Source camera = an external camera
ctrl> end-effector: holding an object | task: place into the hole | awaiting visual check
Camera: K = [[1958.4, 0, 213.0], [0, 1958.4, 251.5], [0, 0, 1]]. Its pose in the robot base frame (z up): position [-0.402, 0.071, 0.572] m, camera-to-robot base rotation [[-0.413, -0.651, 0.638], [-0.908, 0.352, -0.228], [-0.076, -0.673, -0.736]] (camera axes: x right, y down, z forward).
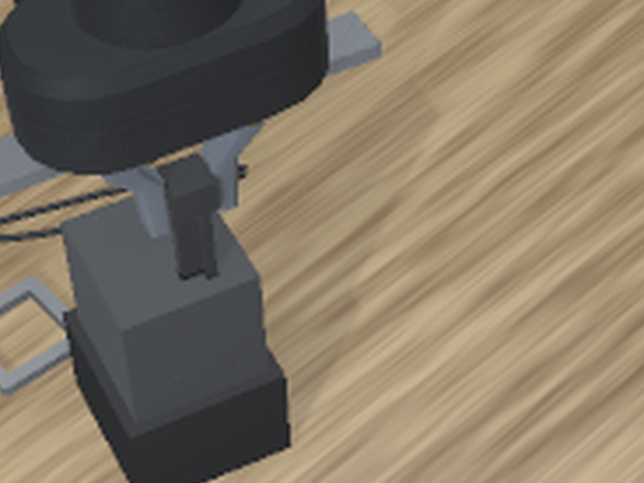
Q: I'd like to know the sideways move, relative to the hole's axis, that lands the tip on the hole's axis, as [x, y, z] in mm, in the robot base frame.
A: [-0.1, -0.1, 0.0]

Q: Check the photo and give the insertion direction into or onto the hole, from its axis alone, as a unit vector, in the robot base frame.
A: [0.00, 0.00, -1.00]

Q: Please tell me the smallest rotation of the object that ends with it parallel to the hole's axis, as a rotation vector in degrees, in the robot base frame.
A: [0, 0, 0]

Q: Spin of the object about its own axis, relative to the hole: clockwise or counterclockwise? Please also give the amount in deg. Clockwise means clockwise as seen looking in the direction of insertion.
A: Hard to tell from this view: somewhere between 18 degrees clockwise and 15 degrees counterclockwise. A closer look or another angle would help.
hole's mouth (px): (195, 269)
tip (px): (195, 266)
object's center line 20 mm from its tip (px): (190, 225)
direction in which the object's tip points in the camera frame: [0.07, 0.68, 0.73]
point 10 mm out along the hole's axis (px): (193, 248)
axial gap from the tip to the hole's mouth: 1 mm
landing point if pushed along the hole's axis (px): (195, 269)
